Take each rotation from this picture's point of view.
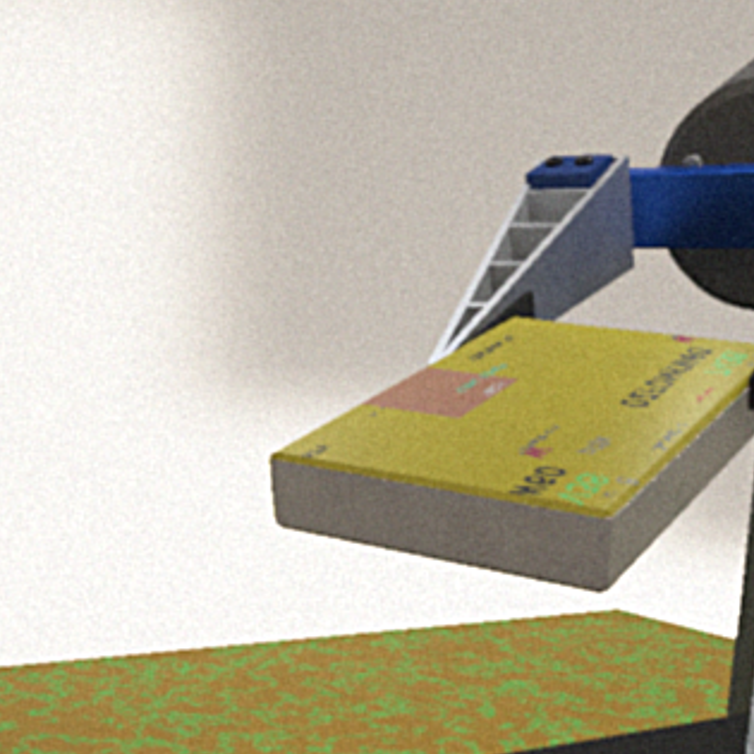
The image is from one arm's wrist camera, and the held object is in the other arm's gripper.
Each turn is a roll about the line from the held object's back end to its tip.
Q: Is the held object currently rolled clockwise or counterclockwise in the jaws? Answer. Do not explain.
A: clockwise
